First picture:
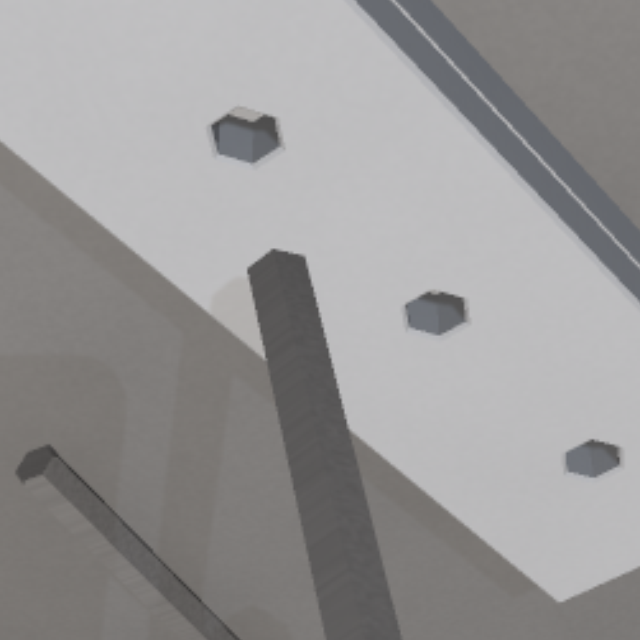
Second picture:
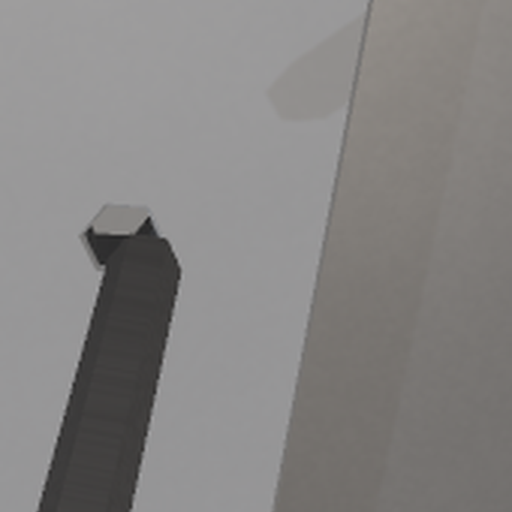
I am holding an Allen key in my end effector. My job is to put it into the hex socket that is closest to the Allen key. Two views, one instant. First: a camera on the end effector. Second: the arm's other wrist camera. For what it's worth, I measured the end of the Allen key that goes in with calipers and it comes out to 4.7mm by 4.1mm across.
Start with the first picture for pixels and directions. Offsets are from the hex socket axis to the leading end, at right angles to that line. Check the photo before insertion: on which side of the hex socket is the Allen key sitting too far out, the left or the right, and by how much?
The right, 2.4 mm

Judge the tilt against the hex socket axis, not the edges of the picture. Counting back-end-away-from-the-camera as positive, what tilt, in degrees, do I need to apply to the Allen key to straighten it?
7 degrees

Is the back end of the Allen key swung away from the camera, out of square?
No

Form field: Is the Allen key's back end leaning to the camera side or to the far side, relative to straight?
The back end leans 7° to the camera side.

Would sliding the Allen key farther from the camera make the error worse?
Yes

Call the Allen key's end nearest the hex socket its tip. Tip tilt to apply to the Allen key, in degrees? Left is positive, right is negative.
-8°
